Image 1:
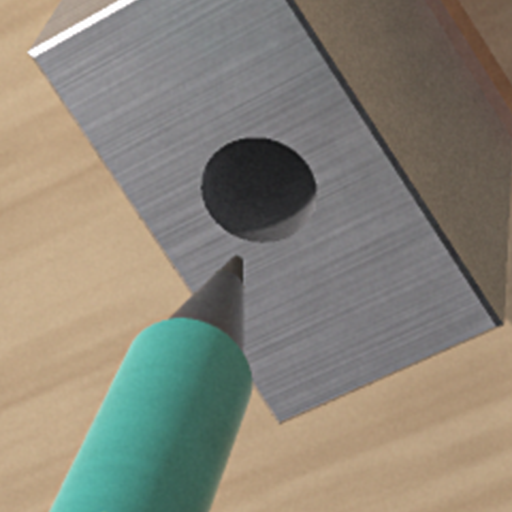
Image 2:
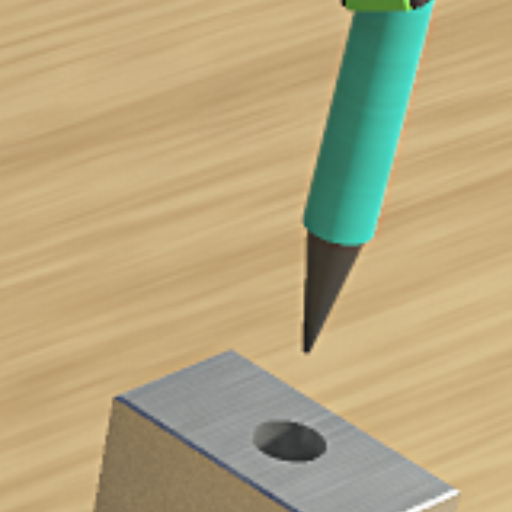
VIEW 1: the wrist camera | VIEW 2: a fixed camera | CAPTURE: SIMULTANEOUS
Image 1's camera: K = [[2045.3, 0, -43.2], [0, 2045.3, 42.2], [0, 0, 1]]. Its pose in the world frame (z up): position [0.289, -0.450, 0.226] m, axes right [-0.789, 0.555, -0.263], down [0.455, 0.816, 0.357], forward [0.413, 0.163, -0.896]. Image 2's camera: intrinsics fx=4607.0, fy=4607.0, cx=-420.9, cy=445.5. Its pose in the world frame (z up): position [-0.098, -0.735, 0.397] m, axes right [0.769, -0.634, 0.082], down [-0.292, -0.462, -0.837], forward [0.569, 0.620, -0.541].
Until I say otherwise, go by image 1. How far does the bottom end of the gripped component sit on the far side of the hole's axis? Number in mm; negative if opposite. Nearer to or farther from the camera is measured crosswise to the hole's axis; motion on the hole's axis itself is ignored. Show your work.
Image 1: leading end at [237, 260], hole at [258, 190]
Image 2: leading end at [306, 352], hole at [288, 441]
Let g be the gap along the axis, d the offset away from image 1's camera, and s the offset to the right in image 1
s ≈ 0.0 mm
In image 1 it looks 6.4 mm out along the axis: 0.44 g + 0.9 d = 6.4
In image 2 it looks 12.8 mm out along the axis: 0.85 g + 0.52 d - 0.05 s = 12.8
Solving: g = 15.3 mm, d = -0.4 mm
Answer: -0.4
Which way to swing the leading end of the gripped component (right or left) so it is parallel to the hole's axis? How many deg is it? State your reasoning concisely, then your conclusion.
Leading end at [237, 260]
30 mm back along its center line: [162, 436]
If it were straight, that would be at [180, 444]
The difference has a component of 19.1 px left
At about 13.7 px/mm, that's 19.1 / 13.7 = 1.4 mm
Its rear end leans asin(1.4 / 30) = 3° that way, so its leading end points right
Answer: Left, 3 deg
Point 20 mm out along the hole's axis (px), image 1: [227, 289]
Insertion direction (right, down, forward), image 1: [0.26, -0.36, 0.90]
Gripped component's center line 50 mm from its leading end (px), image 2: [385, 40]
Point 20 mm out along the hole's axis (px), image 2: [312, 321]
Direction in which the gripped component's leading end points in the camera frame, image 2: [-0.13, 0.83, 0.55]
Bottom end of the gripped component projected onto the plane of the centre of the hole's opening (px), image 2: [288, 442]
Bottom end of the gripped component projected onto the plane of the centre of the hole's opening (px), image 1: [259, 187]
